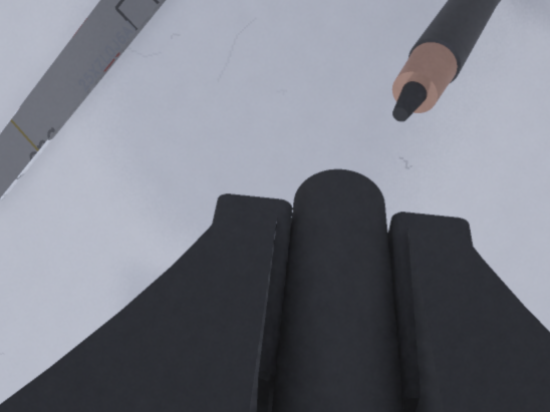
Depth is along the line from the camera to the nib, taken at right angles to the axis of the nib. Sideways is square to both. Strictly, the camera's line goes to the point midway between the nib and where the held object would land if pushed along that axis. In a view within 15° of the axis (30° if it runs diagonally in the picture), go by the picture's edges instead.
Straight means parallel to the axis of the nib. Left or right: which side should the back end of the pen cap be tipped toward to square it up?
Left
